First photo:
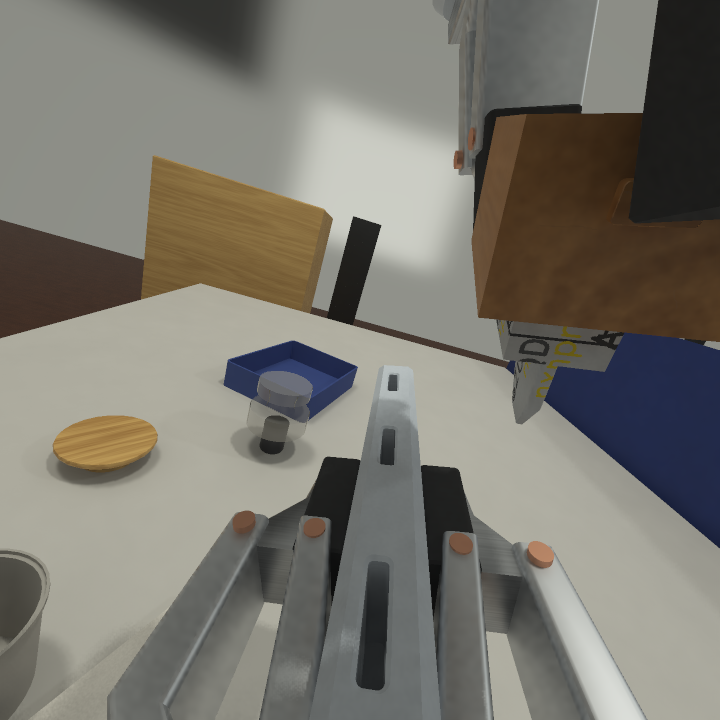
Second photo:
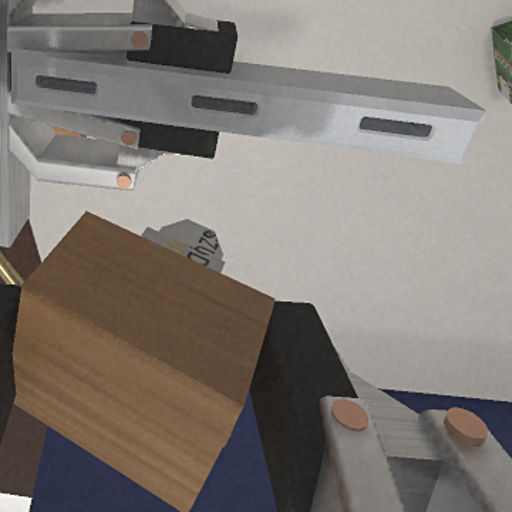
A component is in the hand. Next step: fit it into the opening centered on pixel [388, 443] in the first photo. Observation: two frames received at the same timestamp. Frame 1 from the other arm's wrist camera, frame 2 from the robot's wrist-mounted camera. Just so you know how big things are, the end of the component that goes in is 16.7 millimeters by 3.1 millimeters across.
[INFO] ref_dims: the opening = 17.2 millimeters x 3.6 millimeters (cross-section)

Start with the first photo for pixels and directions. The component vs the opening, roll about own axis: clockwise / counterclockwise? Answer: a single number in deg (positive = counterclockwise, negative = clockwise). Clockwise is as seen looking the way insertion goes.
-7

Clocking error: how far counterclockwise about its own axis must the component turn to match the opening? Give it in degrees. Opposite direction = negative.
7

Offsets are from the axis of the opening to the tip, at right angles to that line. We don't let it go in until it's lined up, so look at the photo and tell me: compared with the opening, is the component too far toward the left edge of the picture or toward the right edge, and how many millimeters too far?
Toward the right edge, 30 mm

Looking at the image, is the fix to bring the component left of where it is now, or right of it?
The fix is to bring it left.

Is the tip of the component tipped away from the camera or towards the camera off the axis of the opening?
Away

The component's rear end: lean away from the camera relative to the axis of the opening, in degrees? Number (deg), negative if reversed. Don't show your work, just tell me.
-16

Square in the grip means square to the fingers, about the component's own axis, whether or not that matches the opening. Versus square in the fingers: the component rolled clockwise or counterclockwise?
Clockwise
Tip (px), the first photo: (517, 411)
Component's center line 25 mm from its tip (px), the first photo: (549, 319)
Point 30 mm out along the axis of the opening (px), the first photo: (394, 333)
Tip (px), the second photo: (199, 227)
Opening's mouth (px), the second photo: (224, 105)
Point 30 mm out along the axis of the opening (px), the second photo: (233, 155)
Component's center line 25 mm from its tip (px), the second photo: (169, 283)
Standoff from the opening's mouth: 13 mm
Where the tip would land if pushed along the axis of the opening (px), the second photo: (199, 201)
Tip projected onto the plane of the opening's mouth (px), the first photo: (508, 457)

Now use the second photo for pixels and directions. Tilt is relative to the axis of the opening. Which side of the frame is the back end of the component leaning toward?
Left

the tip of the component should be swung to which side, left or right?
left
